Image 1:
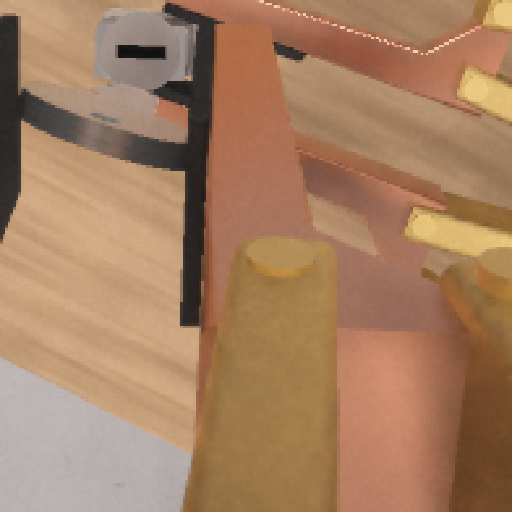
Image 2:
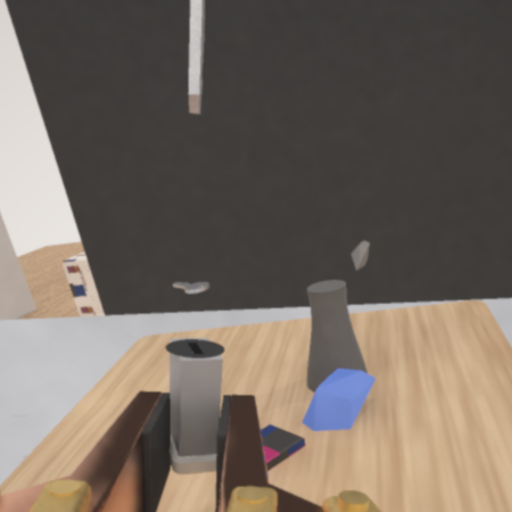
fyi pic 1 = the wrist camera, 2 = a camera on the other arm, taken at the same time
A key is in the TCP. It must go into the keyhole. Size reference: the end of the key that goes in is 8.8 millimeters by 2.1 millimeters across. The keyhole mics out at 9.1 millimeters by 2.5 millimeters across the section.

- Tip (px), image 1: (129, 92)
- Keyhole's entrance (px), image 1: (140, 51)
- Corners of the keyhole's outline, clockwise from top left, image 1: (116, 44), (165, 46), (165, 59), (115, 57)
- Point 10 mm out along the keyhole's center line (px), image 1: (137, 56)
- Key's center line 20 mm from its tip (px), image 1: (118, 108)
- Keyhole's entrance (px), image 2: (195, 348)
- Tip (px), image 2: (195, 113)
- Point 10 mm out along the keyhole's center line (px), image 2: (196, 309)
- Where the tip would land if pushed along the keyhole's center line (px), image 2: (188, 350)
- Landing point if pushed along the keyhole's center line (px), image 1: (149, 63)
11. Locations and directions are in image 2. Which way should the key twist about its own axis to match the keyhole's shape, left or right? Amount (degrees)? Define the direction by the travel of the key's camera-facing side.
15.8° right
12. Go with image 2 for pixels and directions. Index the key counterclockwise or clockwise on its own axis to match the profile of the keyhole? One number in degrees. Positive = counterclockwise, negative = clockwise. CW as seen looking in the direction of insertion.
15.8
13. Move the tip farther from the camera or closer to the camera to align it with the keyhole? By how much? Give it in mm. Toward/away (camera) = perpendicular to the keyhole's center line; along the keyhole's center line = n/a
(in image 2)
2.1 mm farther
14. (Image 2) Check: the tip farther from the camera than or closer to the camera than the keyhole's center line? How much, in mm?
2.1 mm closer
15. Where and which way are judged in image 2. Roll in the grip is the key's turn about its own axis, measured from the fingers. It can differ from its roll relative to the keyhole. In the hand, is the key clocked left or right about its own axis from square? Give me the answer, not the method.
Left
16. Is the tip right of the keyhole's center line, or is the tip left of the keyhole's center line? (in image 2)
Left
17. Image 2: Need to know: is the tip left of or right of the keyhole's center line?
Left
